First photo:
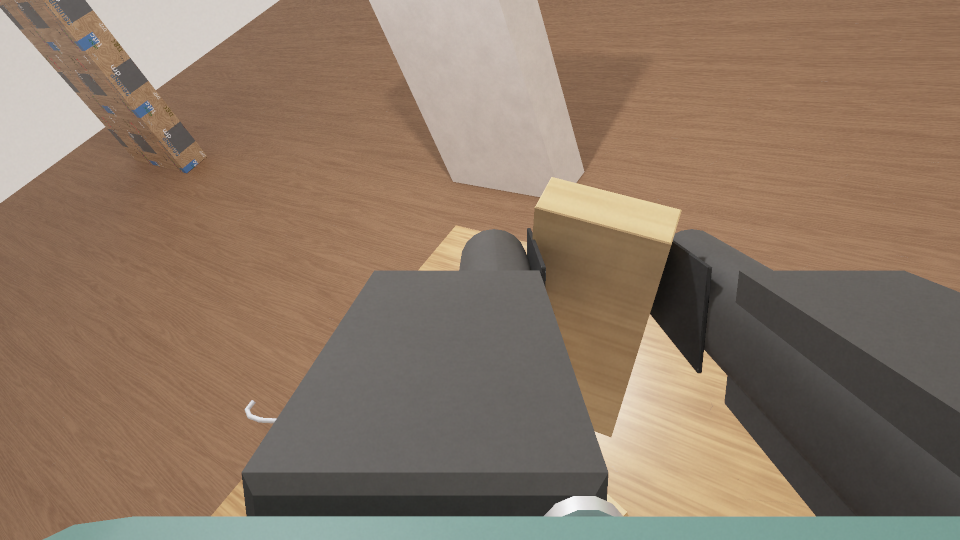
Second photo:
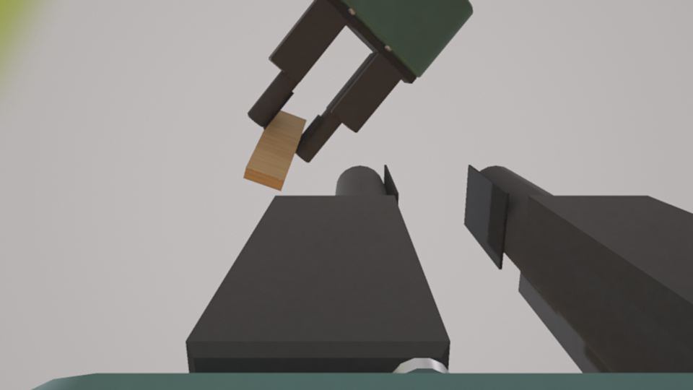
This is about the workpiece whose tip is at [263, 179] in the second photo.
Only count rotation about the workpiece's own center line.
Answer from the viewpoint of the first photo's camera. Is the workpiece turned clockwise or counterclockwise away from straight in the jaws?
Clockwise

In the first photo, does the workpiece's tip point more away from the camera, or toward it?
Away

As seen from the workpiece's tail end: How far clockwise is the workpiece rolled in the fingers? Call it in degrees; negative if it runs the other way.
23
